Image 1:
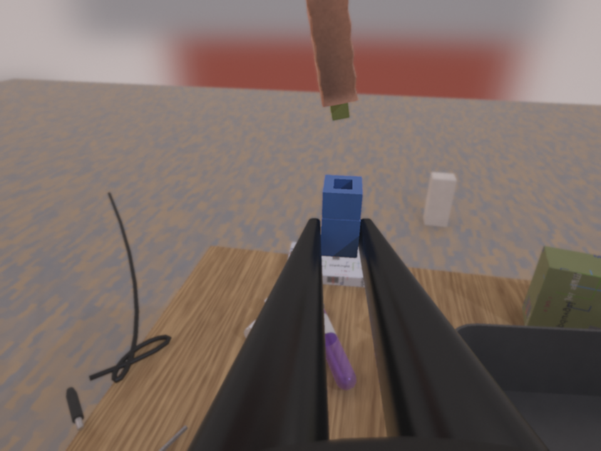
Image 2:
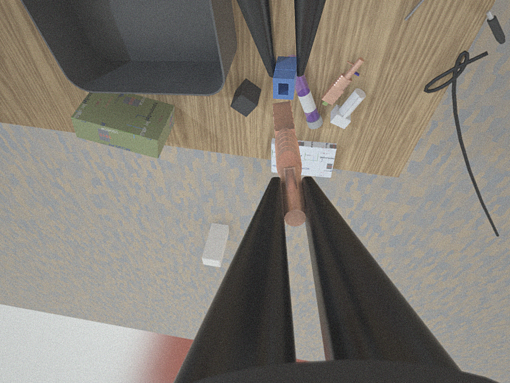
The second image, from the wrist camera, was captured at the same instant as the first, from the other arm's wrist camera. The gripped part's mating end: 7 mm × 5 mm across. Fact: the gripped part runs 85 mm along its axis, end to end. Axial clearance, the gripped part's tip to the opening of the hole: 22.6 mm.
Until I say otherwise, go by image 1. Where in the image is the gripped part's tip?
(339, 114)
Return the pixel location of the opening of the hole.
(343, 184)
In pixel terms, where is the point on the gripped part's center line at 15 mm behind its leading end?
(333, 63)
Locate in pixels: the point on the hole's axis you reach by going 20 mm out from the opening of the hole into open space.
(346, 122)
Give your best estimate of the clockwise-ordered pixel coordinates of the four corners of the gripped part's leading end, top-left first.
(330, 110), (346, 107), (349, 118), (332, 121)
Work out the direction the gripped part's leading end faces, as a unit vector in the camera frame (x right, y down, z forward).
[0.18, 0.73, 0.66]
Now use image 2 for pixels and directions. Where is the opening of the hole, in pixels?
(283, 89)
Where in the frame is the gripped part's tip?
(282, 112)
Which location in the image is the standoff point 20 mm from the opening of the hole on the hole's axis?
(279, 110)
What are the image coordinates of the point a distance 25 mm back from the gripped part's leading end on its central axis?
(285, 135)
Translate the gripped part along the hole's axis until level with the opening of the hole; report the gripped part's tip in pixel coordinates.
(287, 88)
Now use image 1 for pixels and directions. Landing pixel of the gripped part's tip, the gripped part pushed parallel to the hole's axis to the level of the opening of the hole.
(335, 184)
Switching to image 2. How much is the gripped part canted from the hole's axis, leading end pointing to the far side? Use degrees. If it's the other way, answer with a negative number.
15
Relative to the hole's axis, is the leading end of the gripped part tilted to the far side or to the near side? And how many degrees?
15° to the far side
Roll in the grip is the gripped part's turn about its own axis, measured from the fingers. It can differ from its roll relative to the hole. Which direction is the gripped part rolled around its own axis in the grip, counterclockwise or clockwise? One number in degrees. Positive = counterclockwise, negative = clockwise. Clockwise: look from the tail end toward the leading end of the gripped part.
8
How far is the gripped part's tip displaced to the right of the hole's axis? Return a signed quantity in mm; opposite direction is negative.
2.1
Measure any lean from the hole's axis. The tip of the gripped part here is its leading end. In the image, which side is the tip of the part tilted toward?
Left
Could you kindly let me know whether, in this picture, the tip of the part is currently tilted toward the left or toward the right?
The tip is tilted toward the left.
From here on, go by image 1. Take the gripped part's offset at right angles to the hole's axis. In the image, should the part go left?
No
